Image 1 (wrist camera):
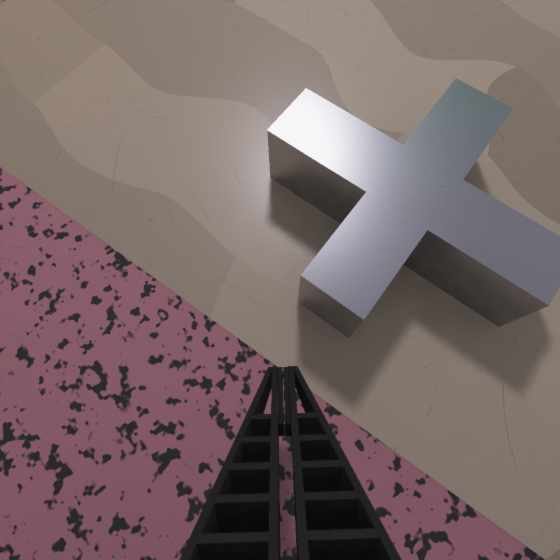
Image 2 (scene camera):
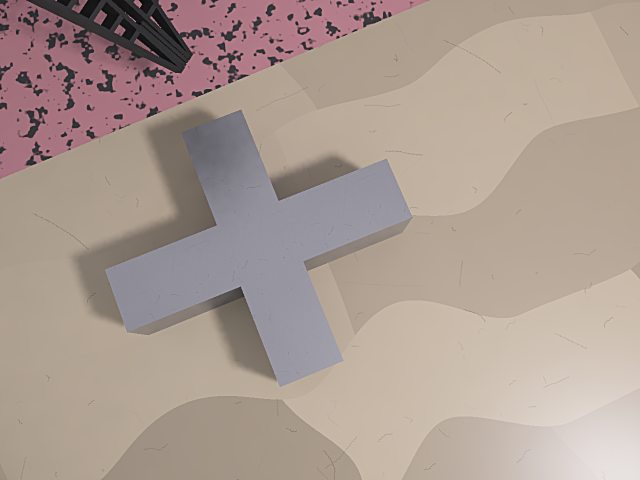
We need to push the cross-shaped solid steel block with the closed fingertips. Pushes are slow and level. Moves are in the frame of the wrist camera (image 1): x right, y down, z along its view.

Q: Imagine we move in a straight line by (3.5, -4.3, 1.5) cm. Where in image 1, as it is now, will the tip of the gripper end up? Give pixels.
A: (382, 238)

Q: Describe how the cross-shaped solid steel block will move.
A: It slides along with almost no turn.
